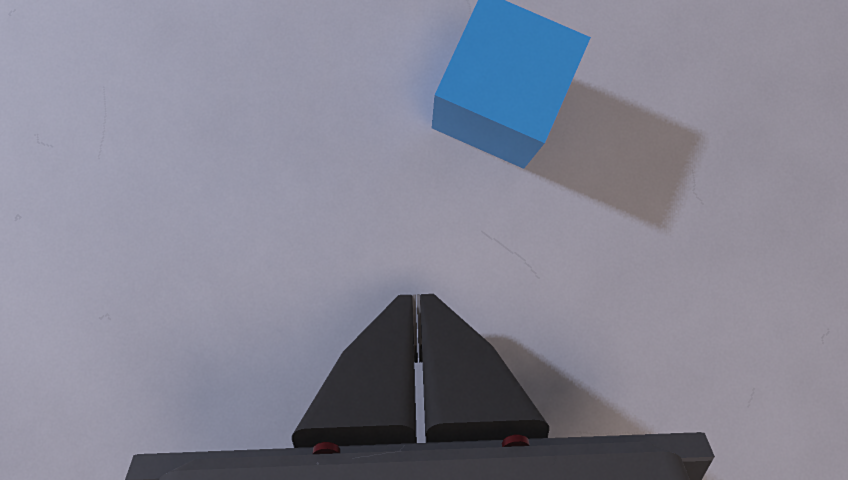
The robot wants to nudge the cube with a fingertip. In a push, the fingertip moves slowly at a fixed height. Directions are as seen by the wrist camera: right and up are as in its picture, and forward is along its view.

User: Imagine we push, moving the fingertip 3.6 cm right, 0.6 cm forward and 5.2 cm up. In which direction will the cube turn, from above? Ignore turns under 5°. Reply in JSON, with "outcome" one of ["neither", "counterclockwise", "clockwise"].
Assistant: {"outcome": "counterclockwise"}

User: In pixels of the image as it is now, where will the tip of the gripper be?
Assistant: (551, 107)

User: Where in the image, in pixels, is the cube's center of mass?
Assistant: (504, 86)

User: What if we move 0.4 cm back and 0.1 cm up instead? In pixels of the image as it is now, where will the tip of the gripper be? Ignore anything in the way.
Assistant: (416, 302)

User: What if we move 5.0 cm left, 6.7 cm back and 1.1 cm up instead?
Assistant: (82, 277)

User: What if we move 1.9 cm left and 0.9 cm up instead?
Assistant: (343, 269)
